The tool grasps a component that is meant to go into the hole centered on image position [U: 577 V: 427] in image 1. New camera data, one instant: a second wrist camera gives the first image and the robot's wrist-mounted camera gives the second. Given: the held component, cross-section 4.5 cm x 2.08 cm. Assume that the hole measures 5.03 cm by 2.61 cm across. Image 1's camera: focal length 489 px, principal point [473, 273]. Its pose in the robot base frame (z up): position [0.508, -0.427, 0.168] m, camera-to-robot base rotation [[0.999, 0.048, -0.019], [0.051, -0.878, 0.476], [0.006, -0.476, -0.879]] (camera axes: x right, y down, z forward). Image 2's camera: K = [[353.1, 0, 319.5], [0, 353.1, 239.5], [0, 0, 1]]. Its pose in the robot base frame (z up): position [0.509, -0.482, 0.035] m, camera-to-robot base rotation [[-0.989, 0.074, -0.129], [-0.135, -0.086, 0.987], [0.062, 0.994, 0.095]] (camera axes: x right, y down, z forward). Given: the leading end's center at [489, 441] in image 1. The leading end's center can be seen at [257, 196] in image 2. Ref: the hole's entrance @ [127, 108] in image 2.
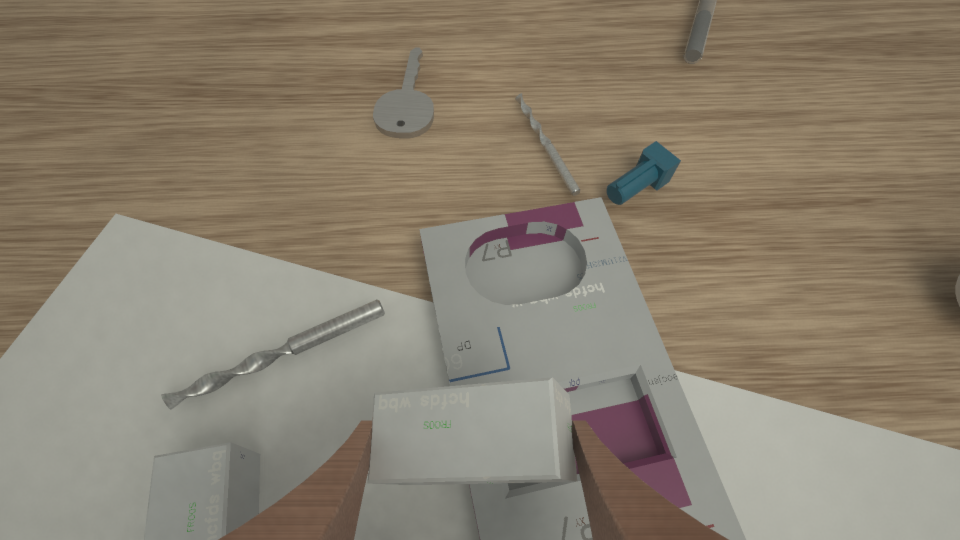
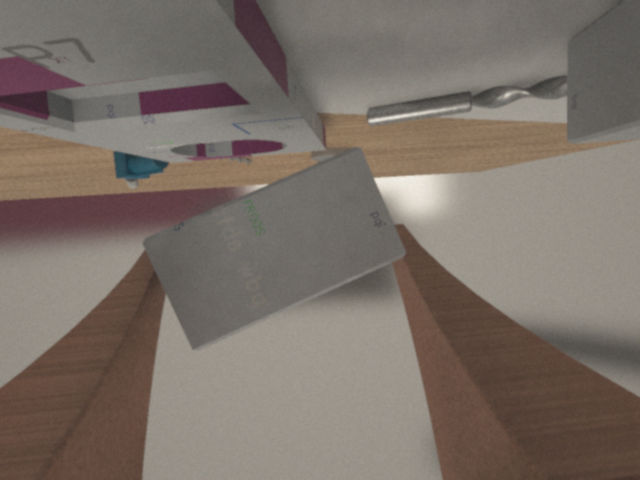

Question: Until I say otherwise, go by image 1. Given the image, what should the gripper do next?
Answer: Swing the component's tail end 20° right and 4° up in the image, pivoting on its leading end. Twist it 12° counterclockwise, as seen from its tail end. Move the component 29 mm right and 8 mm up in the image. Then push it straight in.
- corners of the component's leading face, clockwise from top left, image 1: [416, 409], [567, 398], [574, 478], [414, 482]
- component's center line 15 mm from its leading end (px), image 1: [469, 435]
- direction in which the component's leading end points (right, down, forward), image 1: [0.34, 0.39, 0.86]
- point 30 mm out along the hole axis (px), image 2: [142, 238]
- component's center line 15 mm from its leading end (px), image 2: [285, 258]
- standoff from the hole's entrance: 22 mm
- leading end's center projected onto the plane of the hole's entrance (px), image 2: [249, 92]
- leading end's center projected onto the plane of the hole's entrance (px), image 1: [486, 453]
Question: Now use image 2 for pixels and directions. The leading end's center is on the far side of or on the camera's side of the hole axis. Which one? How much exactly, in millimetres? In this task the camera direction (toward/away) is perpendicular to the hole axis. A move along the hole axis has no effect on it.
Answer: 15 mm to the camera's side
